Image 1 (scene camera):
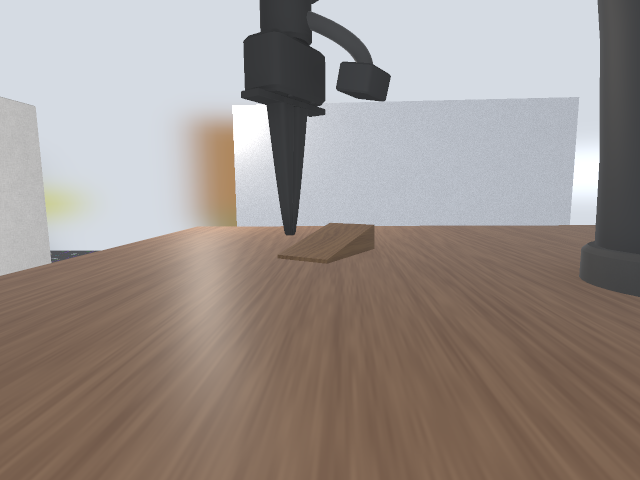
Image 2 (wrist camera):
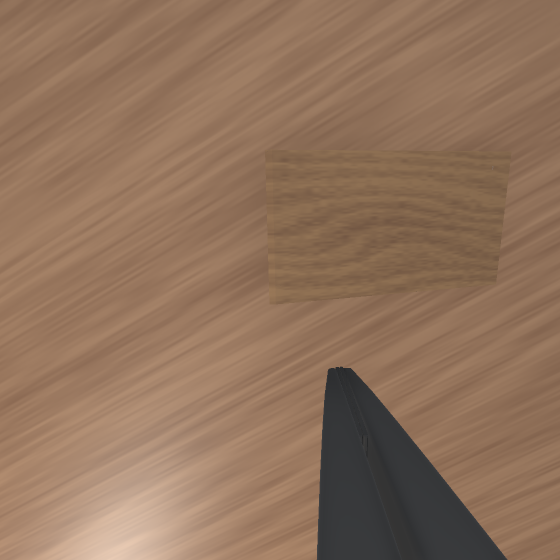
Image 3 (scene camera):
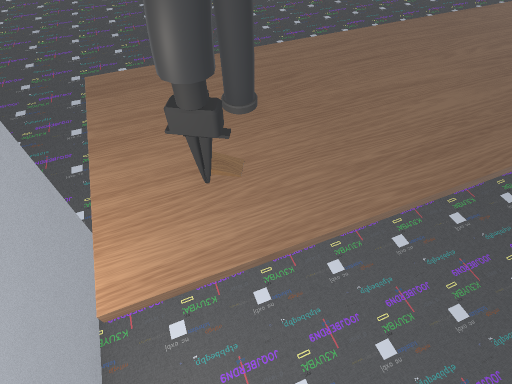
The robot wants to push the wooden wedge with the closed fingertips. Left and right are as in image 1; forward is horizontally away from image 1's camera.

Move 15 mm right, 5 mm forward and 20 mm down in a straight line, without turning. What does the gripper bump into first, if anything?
The table
